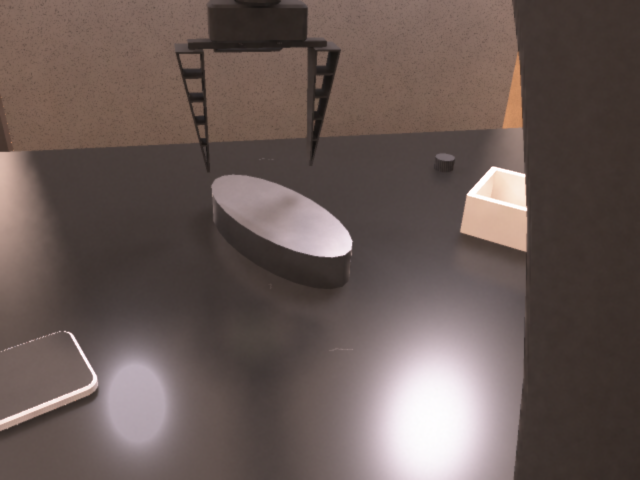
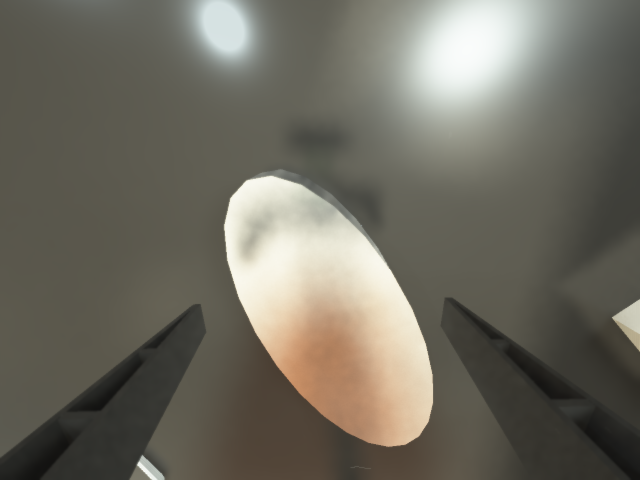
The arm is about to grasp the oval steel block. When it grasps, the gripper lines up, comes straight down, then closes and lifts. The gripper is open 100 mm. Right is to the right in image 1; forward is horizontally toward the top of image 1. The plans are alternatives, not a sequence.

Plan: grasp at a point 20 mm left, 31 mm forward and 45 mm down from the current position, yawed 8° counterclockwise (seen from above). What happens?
It slips out of the fingers as they lift.

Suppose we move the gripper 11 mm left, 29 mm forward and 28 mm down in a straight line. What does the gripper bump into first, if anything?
Nothing
